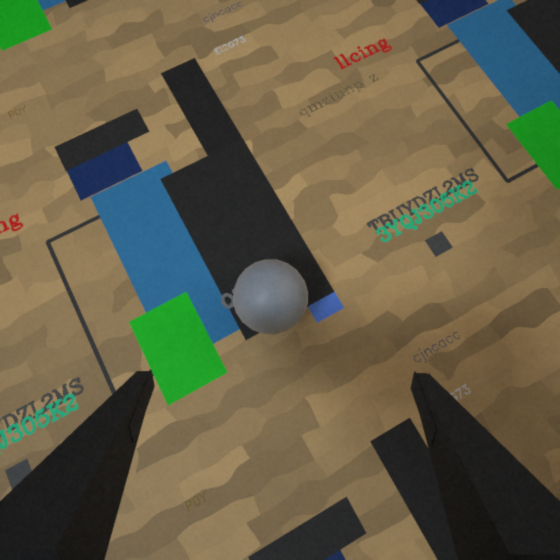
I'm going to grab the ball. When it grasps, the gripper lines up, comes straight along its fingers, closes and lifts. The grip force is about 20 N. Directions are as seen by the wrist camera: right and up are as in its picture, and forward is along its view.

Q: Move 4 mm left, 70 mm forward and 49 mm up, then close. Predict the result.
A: The fingers miss it, and close on air.

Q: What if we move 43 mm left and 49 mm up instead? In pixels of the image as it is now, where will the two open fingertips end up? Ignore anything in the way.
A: (30, 237) and (288, 239)

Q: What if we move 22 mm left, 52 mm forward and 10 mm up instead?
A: (137, 330) and (330, 332)

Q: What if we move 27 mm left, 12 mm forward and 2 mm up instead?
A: (92, 365) and (331, 367)
